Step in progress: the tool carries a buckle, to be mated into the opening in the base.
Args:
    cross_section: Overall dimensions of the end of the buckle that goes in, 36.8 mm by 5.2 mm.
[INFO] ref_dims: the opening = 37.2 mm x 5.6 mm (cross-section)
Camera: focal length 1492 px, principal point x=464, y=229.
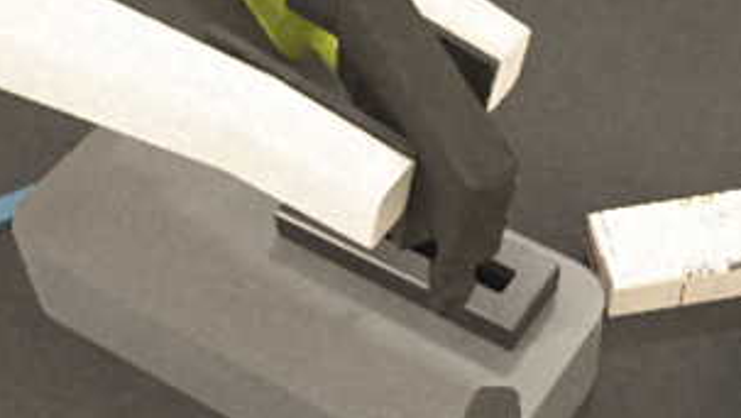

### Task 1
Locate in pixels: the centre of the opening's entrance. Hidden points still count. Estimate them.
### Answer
x=414, y=237
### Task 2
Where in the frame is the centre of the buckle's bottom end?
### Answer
x=403, y=230
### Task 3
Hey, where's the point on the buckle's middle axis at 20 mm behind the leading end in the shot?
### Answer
x=415, y=155
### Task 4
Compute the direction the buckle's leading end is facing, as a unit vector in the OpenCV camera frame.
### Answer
[-0.12, 0.55, 0.83]
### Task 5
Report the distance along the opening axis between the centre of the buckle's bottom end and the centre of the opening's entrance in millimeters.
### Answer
12.0 mm
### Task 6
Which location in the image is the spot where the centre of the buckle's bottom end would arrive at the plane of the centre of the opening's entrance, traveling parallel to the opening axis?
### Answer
x=406, y=275
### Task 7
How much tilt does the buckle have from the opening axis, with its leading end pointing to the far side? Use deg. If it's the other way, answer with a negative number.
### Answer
6
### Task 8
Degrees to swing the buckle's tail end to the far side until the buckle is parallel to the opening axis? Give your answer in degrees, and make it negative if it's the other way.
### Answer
6
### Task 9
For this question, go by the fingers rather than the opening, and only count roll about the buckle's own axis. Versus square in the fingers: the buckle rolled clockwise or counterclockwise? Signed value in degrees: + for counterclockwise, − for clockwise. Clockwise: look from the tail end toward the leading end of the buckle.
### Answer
-30
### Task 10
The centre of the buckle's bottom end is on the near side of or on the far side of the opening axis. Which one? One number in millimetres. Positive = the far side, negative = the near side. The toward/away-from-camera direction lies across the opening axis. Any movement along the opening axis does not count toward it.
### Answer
-8.1
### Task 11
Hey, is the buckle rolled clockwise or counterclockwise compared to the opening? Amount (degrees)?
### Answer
Clockwise, 30°
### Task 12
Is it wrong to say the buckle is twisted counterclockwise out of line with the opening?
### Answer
Yes
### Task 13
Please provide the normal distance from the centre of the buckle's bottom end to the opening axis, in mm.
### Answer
8.3 mm
